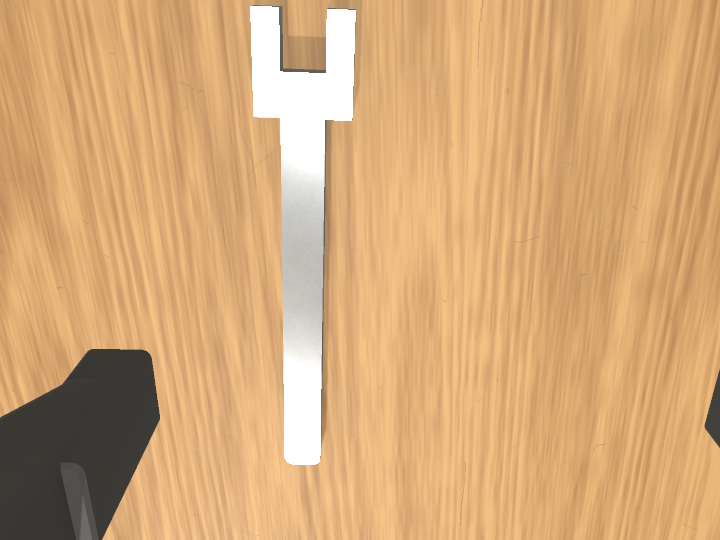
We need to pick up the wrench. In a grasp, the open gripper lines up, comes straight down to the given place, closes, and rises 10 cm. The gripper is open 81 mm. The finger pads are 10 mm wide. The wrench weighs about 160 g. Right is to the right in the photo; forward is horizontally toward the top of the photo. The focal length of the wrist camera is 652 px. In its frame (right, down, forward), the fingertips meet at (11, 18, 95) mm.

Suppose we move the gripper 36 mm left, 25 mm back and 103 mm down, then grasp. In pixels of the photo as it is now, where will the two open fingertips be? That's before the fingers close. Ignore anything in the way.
(150, 265) and (413, 268)

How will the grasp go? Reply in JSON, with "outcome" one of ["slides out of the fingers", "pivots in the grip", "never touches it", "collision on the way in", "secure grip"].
{"outcome": "never touches it"}
